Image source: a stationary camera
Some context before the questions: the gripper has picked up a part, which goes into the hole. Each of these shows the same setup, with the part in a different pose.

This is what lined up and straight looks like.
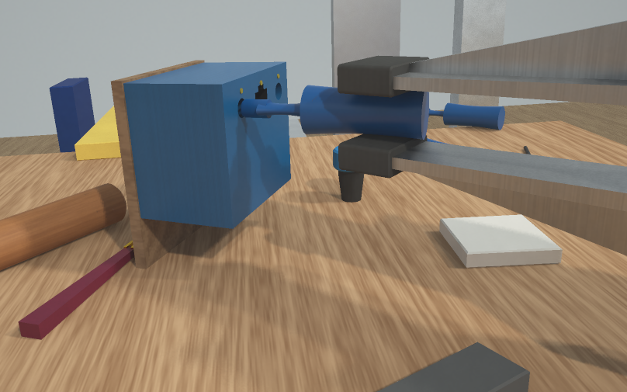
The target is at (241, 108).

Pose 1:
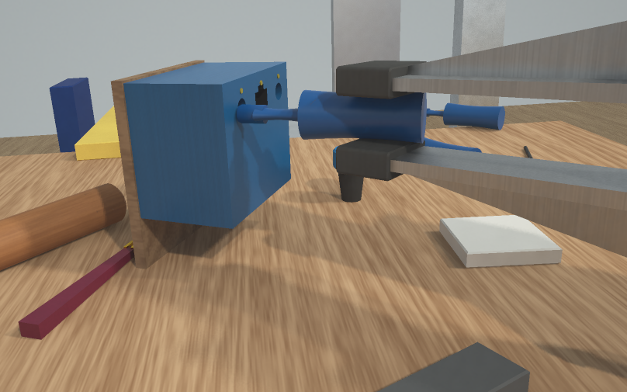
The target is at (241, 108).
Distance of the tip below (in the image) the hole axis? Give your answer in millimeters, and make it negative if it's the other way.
+2
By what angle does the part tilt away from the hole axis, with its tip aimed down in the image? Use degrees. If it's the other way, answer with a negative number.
+1

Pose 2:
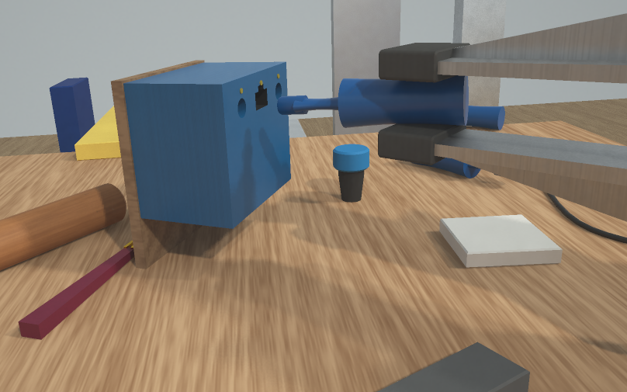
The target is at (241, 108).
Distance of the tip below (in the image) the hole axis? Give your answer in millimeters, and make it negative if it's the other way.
-1
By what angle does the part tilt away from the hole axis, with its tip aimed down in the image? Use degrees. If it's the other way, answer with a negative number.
+3

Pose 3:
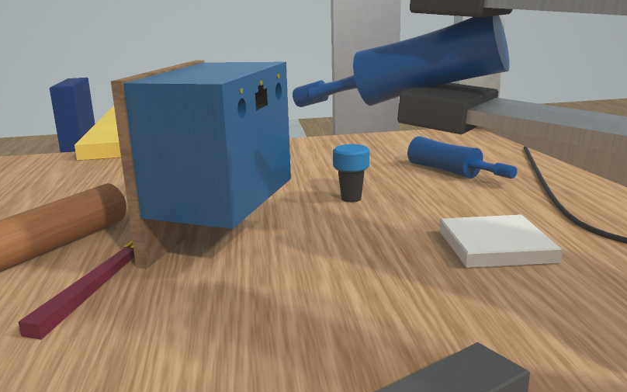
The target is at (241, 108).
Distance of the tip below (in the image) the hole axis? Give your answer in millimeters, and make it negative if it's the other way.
-4
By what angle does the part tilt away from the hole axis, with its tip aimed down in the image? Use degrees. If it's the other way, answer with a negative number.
+15

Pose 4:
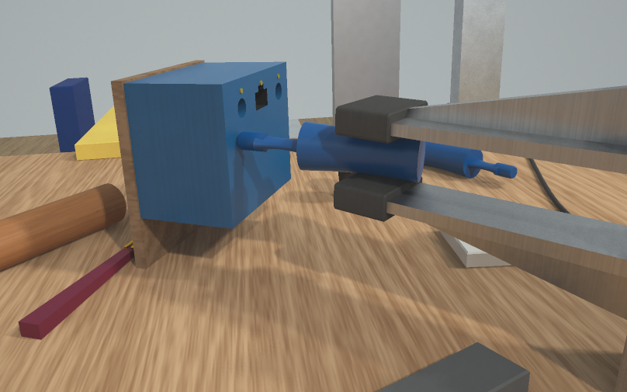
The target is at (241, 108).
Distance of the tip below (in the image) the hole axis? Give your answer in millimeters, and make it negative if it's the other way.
+12
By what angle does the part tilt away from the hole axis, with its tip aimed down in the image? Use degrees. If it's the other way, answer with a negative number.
-2

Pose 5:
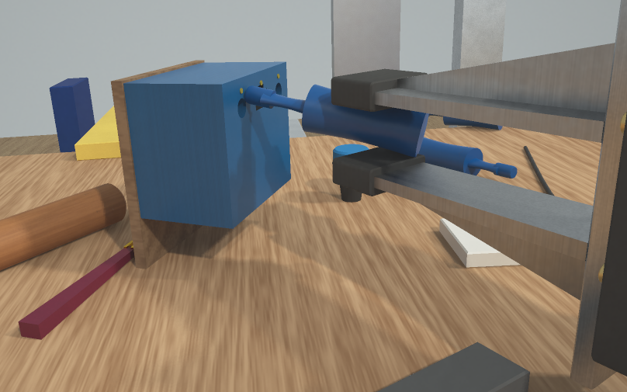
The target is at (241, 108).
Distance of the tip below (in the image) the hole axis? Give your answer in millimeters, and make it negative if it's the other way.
-5
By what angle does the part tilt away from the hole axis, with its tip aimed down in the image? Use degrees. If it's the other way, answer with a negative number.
-11

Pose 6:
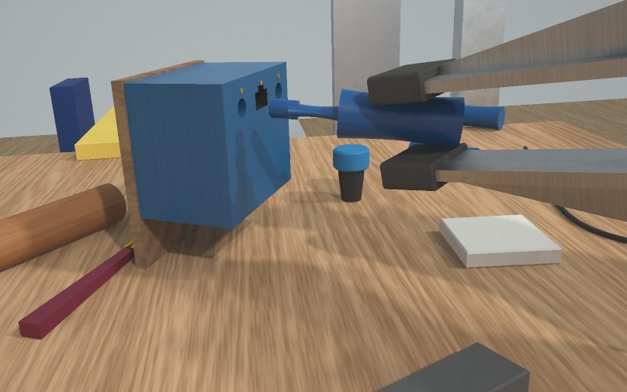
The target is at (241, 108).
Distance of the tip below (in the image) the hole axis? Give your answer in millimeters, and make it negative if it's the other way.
0
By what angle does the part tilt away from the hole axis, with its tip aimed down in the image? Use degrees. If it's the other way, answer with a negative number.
-3

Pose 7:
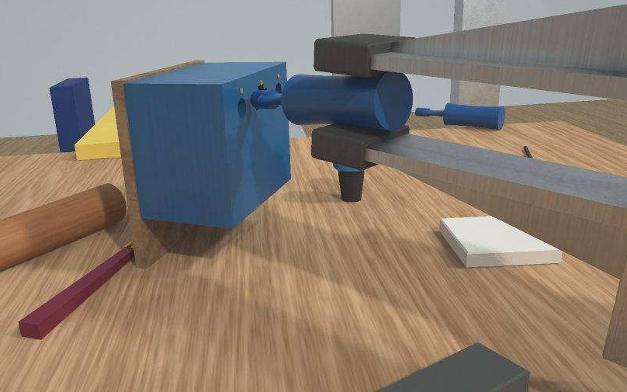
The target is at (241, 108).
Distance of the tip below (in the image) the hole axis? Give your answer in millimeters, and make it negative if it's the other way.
-3
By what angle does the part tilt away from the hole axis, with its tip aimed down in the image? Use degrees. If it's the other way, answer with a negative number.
0
